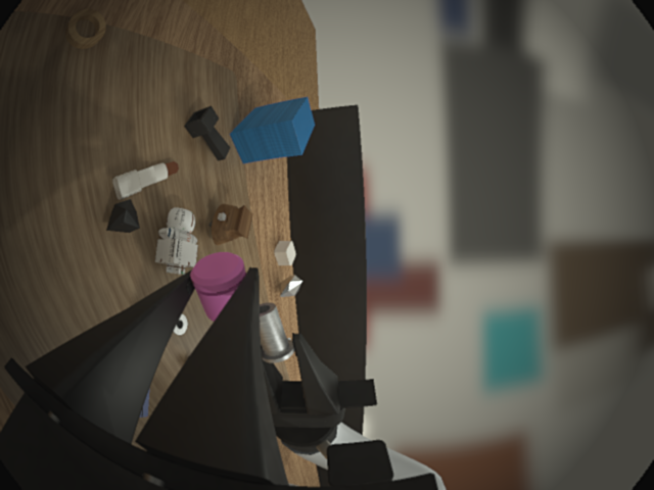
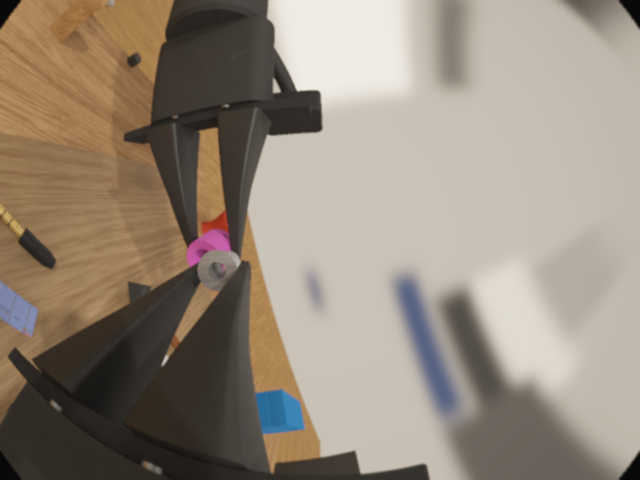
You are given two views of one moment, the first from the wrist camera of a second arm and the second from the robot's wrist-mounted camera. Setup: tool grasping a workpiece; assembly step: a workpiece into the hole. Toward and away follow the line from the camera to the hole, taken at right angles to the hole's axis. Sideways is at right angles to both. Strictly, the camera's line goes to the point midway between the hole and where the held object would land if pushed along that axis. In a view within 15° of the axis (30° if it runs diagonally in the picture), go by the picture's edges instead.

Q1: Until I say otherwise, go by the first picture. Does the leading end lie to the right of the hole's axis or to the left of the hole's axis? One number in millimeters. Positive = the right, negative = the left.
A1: 15.1
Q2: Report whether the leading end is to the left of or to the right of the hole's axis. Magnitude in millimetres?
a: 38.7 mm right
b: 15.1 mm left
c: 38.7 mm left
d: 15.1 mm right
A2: d
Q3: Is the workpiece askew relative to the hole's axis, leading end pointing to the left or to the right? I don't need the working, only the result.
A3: left
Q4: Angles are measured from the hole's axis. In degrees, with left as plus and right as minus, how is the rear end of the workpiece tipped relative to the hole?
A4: -3°
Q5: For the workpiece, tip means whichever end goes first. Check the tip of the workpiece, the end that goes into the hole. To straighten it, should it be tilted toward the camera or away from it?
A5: Toward the camera
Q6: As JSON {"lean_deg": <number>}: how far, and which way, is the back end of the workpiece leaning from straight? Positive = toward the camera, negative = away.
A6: {"lean_deg": 19}
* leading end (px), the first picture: (262, 309)
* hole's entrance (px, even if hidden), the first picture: (228, 305)
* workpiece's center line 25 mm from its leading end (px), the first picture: (277, 350)
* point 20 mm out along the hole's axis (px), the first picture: (238, 332)
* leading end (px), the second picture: (228, 263)
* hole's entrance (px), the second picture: (204, 260)
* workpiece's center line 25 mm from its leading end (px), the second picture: (217, 270)
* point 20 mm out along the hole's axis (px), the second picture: (187, 275)
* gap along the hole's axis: 2.4 mm
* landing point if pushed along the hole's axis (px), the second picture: (229, 261)
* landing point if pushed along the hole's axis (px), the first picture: (261, 305)
